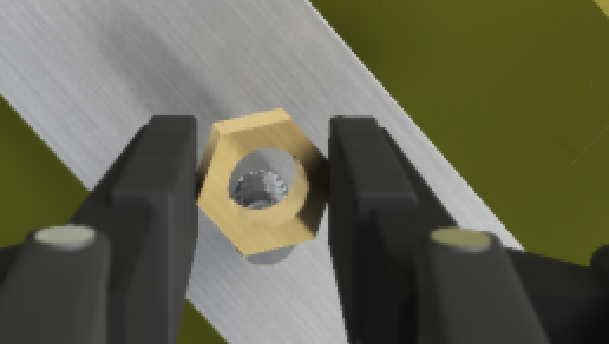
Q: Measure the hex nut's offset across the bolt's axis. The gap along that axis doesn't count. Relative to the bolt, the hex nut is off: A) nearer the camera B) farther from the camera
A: A

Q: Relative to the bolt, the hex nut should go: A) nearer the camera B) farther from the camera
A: B

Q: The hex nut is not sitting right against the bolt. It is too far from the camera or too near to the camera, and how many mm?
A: Too near to the camera, by 12 mm.

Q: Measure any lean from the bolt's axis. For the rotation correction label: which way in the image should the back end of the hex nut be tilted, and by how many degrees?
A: Left, 7°

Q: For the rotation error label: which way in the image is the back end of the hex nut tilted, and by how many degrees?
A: Right, 7°

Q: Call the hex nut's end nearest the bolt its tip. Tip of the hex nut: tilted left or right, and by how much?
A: Left by 7°
